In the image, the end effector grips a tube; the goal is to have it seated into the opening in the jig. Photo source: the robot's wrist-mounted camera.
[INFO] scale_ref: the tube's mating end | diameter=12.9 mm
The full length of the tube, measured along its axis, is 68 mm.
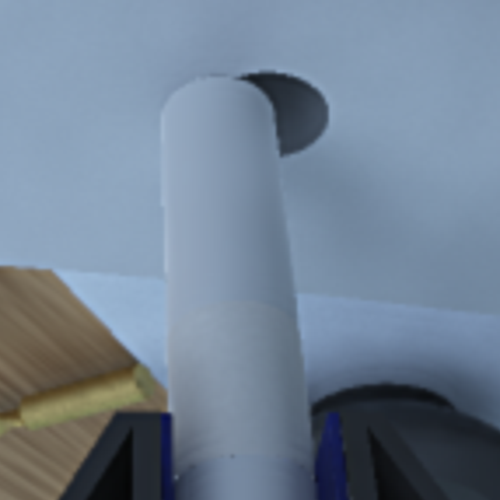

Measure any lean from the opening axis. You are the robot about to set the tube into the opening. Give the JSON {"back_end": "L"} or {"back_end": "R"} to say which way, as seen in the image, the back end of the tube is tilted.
{"back_end": "R"}
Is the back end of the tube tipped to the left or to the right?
right
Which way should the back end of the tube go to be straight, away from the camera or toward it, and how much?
Away from the camera, 5 degrees.
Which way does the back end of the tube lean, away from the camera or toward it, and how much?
Toward the camera, 5 degrees.
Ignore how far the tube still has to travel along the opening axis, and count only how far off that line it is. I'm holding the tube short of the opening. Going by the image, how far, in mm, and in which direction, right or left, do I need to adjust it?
5.7 mm, right
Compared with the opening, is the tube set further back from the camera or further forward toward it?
Further forward
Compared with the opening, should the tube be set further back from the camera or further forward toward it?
Further back
